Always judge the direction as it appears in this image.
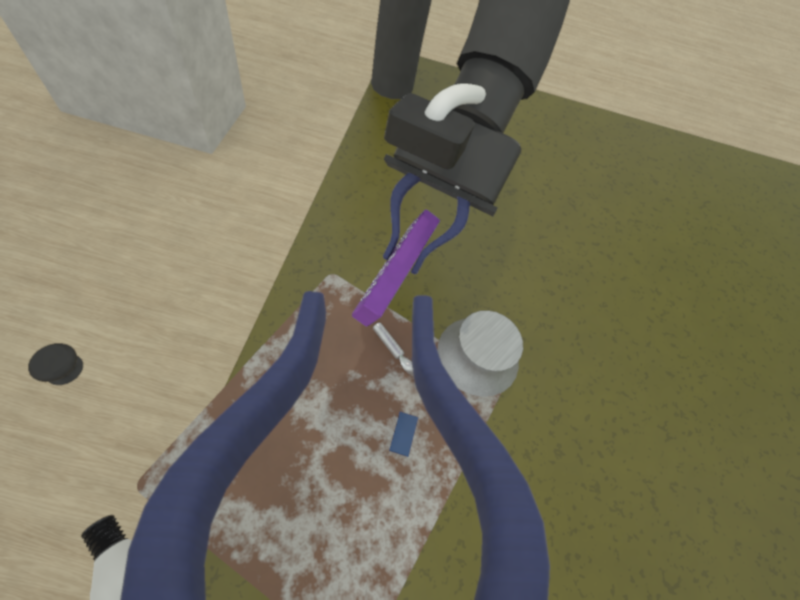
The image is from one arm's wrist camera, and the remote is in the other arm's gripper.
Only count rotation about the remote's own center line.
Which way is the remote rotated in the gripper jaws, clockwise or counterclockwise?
clockwise
